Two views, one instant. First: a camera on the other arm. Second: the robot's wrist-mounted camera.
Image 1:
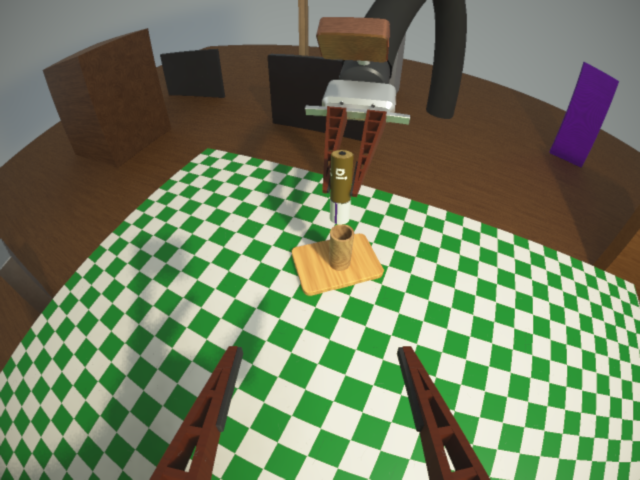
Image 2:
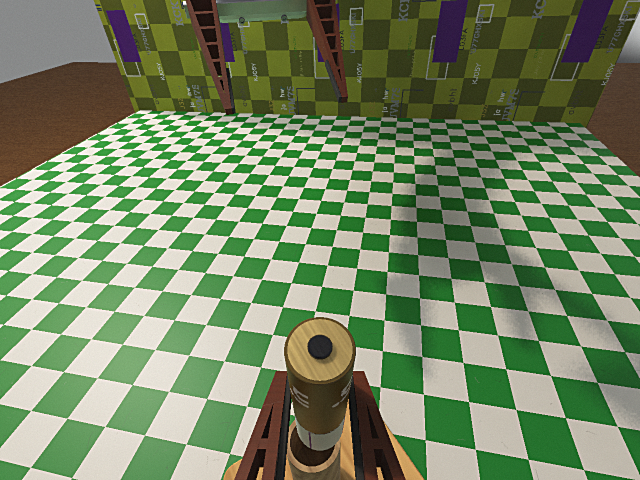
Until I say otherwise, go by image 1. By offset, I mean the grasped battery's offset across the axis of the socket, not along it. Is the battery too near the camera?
No
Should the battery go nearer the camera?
Yes
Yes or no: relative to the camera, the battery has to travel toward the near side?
Yes
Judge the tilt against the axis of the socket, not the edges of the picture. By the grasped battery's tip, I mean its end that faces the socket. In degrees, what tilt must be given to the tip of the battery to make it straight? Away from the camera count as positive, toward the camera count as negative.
+8°
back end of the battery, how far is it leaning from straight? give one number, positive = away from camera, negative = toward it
+8°
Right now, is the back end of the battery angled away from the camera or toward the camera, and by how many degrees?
Away from the camera, 8 degrees
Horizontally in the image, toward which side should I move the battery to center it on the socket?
The right.
